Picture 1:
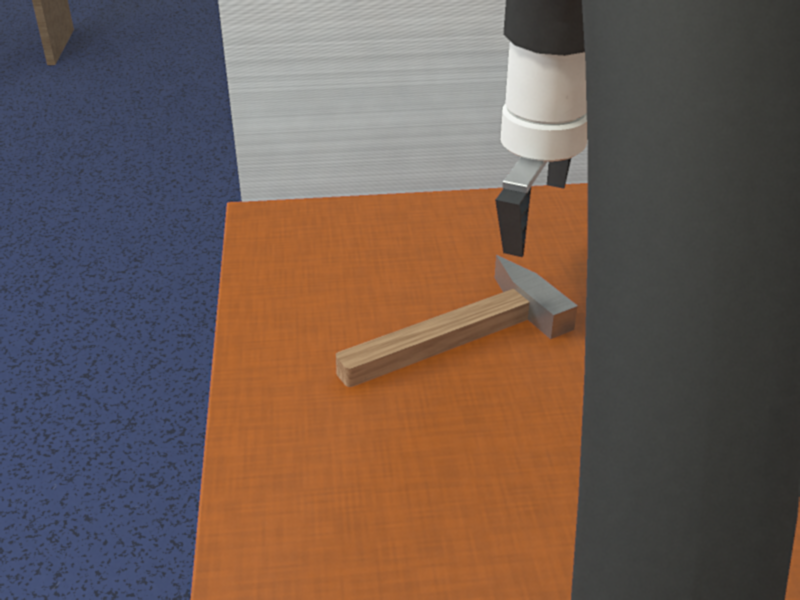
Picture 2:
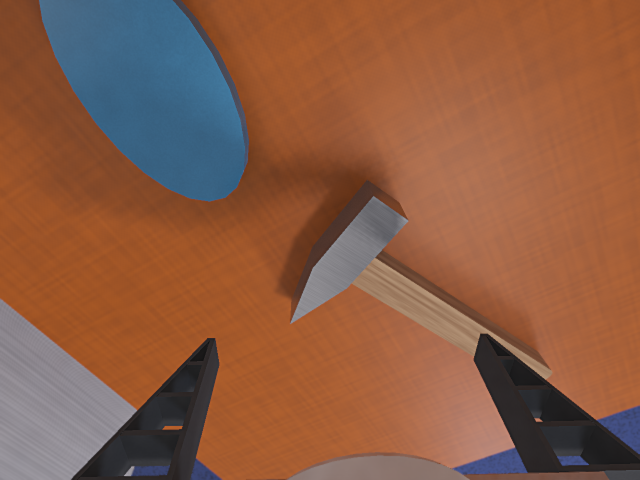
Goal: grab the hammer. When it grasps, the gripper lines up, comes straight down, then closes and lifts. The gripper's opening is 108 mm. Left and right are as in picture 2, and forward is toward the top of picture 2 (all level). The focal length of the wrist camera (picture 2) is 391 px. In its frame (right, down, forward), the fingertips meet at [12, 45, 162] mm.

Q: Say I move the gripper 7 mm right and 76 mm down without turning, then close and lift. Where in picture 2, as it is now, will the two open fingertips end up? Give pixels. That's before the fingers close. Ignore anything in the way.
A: [255, 254] and [439, 253]

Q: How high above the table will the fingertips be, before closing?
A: 7 mm

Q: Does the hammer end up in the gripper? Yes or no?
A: Yes

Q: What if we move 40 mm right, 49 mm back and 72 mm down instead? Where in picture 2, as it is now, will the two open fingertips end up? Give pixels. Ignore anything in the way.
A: [312, 324] and [480, 321]

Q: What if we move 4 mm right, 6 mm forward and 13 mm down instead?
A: [230, 318] and [476, 314]

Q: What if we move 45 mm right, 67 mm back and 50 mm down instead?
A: [321, 371] and [496, 368]

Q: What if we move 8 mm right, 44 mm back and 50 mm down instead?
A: [257, 343] and [442, 340]
